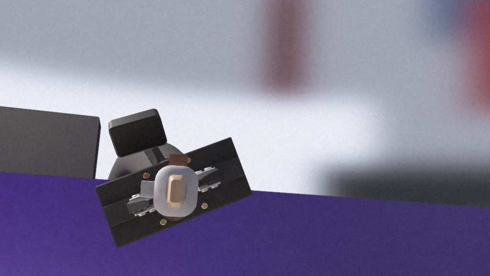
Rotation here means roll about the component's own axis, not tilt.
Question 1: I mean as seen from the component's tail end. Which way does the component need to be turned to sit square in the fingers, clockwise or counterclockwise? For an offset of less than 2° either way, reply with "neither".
Clockwise
